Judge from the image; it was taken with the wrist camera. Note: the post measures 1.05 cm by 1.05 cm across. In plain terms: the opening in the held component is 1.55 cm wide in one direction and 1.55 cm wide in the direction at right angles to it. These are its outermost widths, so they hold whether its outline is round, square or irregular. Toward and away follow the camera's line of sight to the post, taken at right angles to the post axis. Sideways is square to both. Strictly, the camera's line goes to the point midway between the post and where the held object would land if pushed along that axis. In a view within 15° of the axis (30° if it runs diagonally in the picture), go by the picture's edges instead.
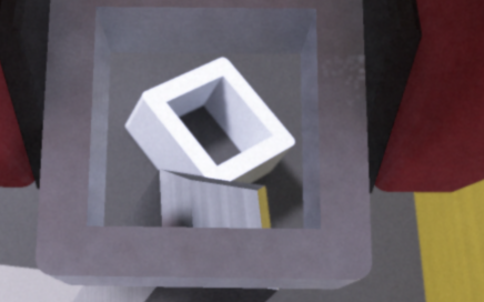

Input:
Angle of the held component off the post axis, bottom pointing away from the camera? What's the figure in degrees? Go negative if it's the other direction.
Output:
31

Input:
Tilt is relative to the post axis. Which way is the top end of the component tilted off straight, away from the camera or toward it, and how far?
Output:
Toward the camera, 31 degrees

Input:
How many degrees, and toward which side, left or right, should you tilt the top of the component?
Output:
5 degrees, right

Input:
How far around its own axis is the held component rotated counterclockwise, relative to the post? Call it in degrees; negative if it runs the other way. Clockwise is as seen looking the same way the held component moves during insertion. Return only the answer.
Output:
0
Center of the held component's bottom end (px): (204, 146)
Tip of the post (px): (227, 217)
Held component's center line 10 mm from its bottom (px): (204, 114)
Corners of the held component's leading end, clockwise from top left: (72, 14), (340, 16), (348, 289), (58, 285)
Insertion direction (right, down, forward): [-0.37, 0.57, 0.74]
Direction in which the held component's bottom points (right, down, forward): [0.01, 0.25, 0.97]
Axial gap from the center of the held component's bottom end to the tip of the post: 8 mm
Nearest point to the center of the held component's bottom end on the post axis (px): (266, 170)
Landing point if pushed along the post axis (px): (169, 195)
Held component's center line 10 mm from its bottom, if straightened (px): (257, 70)
